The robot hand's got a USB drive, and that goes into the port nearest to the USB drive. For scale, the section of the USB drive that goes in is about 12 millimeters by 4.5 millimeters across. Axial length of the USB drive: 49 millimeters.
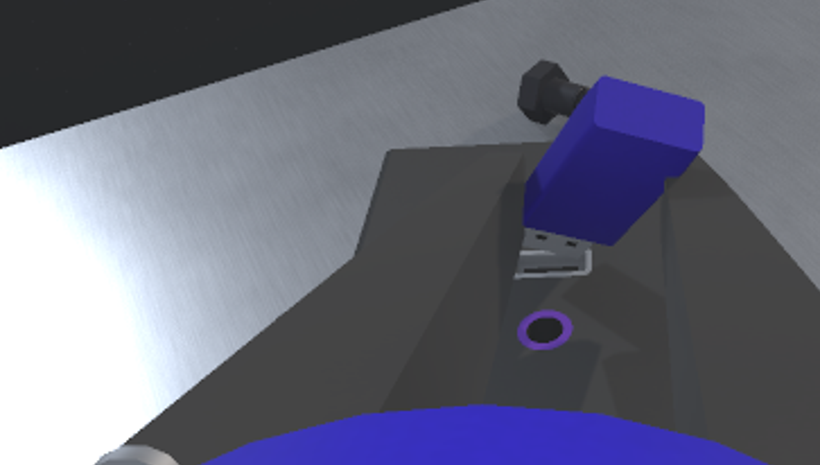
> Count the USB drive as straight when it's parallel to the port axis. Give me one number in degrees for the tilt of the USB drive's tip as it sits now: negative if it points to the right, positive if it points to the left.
+19°
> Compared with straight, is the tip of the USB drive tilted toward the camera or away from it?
The tip is tilted 31° away from the camera.
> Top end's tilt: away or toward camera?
toward
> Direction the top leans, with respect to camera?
Toward the camera.
